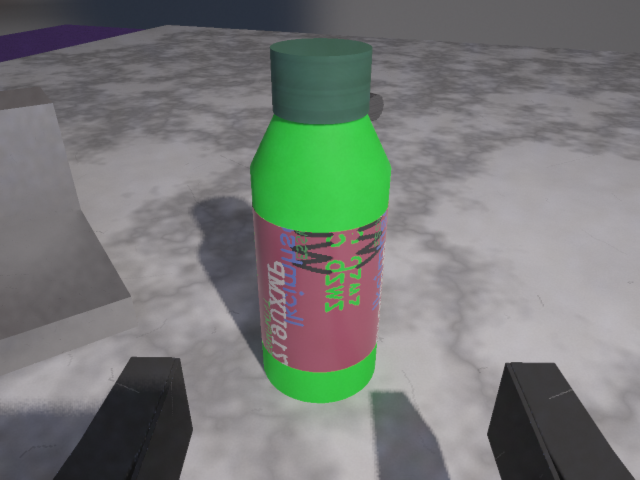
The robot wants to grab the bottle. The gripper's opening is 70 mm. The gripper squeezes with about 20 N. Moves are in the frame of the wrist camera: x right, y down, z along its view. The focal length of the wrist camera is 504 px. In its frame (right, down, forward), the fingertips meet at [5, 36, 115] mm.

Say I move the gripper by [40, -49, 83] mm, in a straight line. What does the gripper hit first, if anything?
The bottle

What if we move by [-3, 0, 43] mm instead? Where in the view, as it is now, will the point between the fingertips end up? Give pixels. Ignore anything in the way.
[324, 354]
